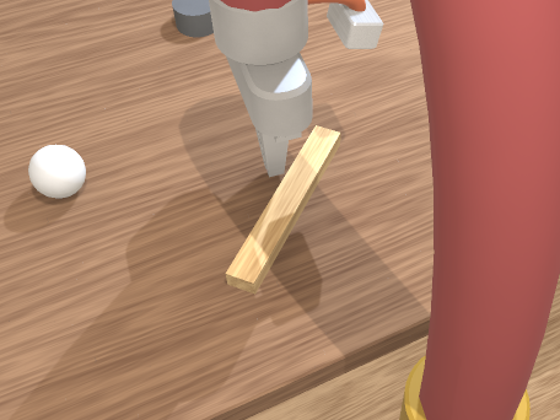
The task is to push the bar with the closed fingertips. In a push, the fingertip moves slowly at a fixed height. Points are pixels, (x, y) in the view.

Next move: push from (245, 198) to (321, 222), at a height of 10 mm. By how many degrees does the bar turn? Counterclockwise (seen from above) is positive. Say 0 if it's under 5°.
34
